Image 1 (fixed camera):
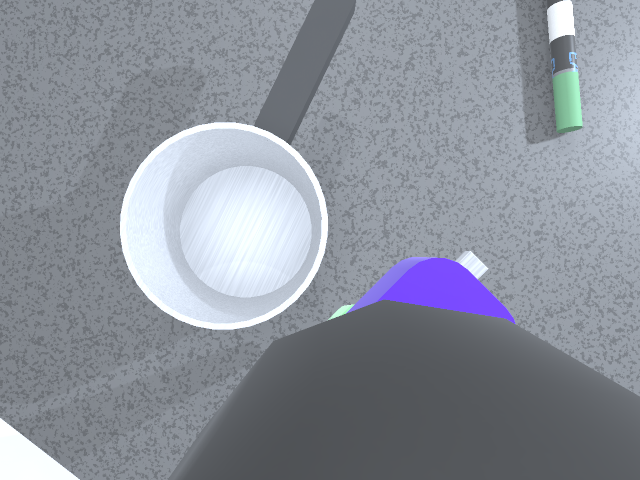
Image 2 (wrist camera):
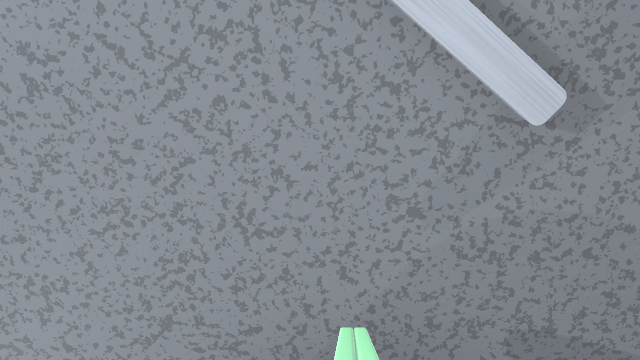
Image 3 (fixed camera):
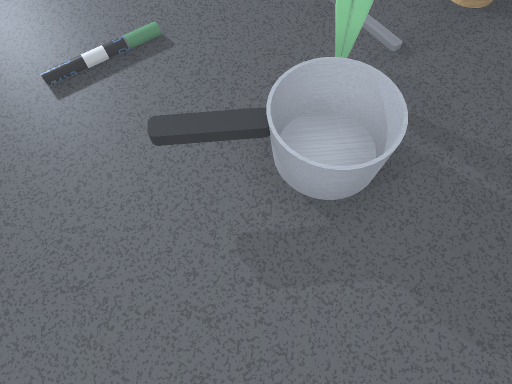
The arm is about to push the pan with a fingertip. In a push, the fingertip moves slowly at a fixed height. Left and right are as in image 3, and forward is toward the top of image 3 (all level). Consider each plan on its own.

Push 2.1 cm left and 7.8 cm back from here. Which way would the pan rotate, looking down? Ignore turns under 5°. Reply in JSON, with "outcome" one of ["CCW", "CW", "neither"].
{"outcome": "neither"}

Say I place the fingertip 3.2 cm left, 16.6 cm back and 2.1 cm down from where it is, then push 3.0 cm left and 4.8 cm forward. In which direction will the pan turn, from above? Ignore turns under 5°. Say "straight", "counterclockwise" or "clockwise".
clockwise

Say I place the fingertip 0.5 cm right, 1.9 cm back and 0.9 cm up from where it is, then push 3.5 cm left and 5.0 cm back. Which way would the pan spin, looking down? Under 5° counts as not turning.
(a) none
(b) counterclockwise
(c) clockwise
b
